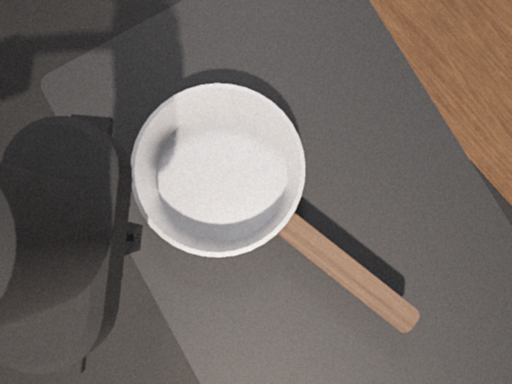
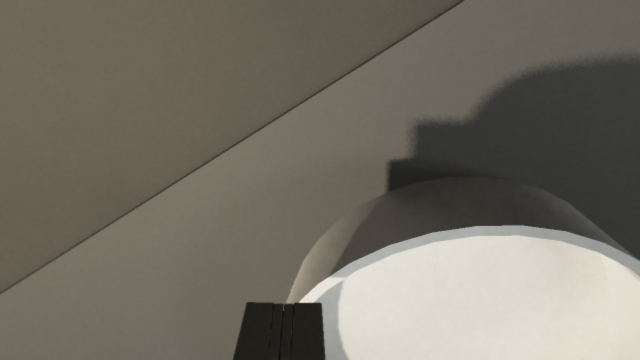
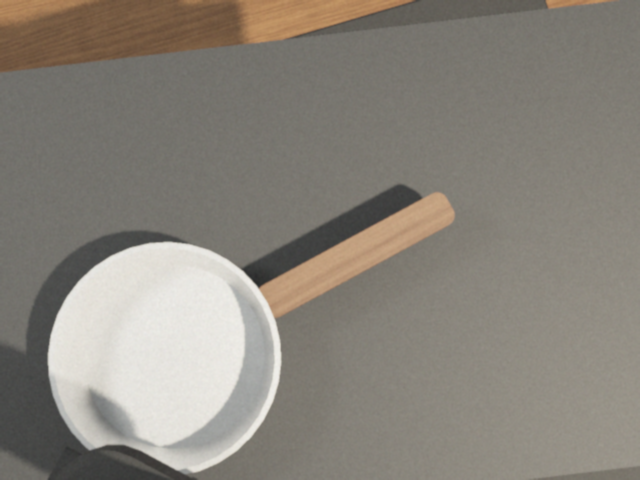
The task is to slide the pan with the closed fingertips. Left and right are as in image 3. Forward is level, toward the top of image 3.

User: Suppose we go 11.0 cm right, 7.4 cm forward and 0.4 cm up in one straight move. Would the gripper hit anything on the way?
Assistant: No
